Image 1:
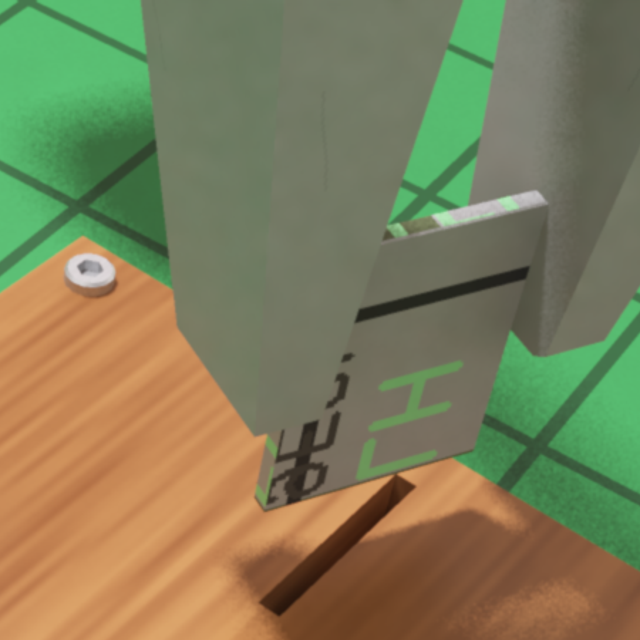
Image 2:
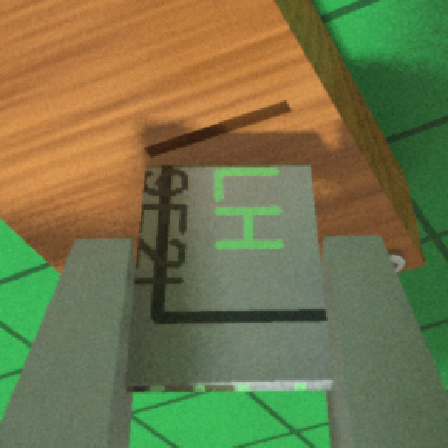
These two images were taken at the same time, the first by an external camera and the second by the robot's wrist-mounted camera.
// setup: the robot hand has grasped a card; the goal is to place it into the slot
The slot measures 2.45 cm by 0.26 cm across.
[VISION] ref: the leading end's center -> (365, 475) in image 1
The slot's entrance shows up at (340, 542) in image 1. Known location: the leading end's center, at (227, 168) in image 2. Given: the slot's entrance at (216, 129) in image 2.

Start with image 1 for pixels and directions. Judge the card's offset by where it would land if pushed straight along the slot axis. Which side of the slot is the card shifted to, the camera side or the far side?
The far side, 1.8 mm.

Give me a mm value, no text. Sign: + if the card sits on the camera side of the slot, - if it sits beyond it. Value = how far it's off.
-1.8

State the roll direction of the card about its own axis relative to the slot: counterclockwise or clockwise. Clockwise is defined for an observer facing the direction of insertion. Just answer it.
clockwise

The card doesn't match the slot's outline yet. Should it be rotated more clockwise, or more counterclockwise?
It should be rotated more counterclockwise.
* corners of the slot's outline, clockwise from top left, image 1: (257, 602), (396, 473), (417, 486), (279, 617)
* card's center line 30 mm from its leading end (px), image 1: (426, 240)
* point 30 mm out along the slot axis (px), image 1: (396, 320)
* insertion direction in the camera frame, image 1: [-0.10, 0.71, 0.70]
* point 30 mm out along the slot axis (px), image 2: (215, 309)
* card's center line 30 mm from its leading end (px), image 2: (229, 371)
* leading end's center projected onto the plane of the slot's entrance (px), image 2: (227, 126)
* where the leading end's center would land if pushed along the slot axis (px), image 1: (350, 532)

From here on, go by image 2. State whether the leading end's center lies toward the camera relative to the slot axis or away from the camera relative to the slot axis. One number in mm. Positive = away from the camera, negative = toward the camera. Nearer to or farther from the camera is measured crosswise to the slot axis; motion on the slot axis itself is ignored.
-0.9

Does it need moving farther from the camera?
Yes.
